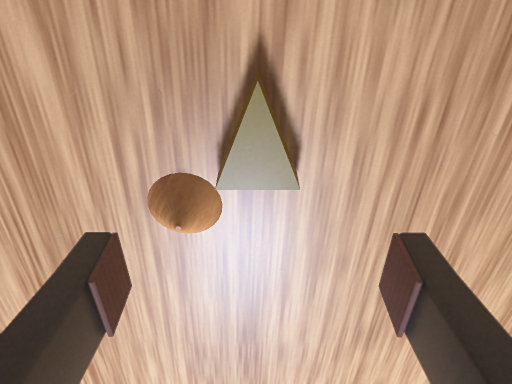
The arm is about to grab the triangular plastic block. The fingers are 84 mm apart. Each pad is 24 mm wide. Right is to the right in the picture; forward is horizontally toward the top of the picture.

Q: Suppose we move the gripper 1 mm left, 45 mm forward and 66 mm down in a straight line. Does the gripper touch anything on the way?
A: No
